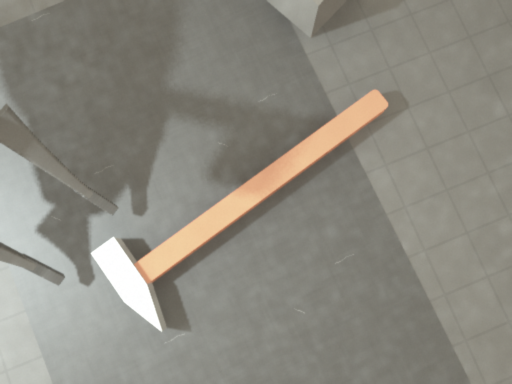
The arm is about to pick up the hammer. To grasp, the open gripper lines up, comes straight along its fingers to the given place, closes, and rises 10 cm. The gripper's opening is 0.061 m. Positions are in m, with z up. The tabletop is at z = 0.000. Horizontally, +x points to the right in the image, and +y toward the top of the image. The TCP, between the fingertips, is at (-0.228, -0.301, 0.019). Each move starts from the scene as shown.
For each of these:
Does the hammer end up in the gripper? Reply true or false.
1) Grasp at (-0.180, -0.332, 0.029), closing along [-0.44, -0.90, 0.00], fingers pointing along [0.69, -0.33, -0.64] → false
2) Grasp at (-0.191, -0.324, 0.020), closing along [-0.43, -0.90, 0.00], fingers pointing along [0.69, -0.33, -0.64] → false
